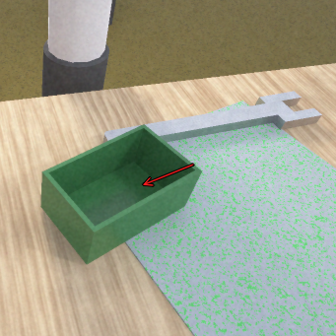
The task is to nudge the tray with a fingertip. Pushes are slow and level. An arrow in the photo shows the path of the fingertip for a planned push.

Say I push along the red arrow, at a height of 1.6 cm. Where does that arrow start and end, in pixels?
From (193, 164) to (144, 184)

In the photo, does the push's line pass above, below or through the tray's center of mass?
Through it

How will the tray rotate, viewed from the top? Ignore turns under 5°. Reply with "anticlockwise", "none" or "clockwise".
none
